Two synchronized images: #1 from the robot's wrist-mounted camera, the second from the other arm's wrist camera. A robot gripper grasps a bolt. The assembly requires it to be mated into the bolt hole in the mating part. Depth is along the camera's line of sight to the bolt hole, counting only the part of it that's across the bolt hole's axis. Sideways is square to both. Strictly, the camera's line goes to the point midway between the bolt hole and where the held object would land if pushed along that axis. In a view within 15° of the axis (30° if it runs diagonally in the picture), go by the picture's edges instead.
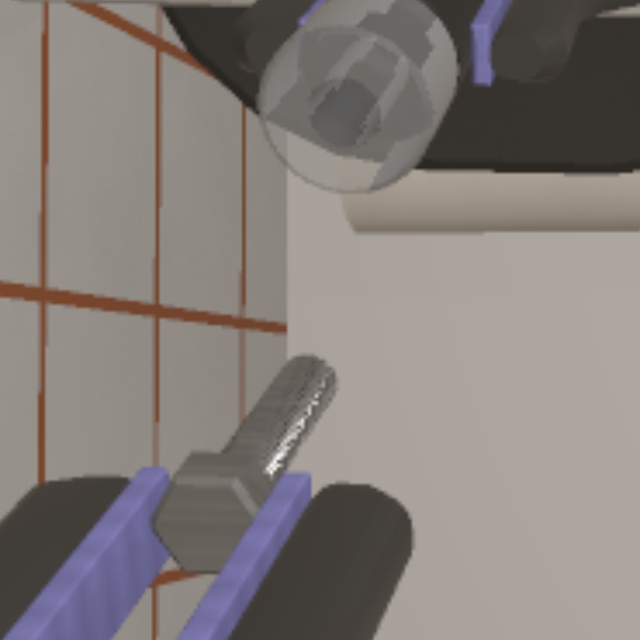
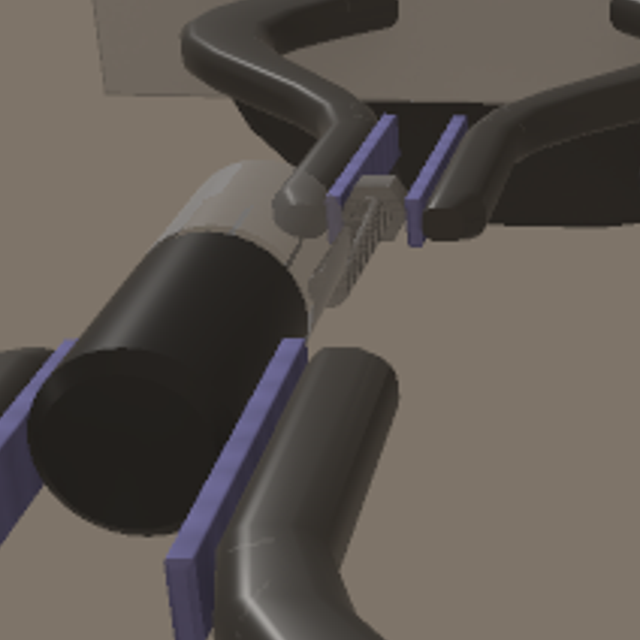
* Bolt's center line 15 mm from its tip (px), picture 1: (221, 507)
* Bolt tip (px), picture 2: (327, 290)
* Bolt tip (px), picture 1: (309, 380)
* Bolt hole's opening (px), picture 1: (344, 113)
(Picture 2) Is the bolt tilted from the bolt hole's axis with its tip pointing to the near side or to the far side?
Far side
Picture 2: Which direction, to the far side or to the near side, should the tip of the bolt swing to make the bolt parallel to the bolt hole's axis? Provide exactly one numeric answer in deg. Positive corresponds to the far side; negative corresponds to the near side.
-2
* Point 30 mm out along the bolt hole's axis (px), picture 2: (362, 89)
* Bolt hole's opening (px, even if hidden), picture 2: (269, 234)
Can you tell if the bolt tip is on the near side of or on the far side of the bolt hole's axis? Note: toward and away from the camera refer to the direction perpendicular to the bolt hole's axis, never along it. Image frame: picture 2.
Far side
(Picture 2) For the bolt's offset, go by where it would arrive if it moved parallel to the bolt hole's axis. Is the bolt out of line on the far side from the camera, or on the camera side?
On the far side from the camera, 9 mm.
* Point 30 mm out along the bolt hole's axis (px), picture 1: (211, 301)
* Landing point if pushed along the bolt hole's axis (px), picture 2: (278, 384)
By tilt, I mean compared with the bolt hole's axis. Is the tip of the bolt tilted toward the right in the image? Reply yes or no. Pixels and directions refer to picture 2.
no
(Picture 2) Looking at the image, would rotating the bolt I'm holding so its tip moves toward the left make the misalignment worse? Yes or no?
Yes
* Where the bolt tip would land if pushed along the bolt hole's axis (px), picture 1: (360, 281)
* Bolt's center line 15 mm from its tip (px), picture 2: (376, 210)
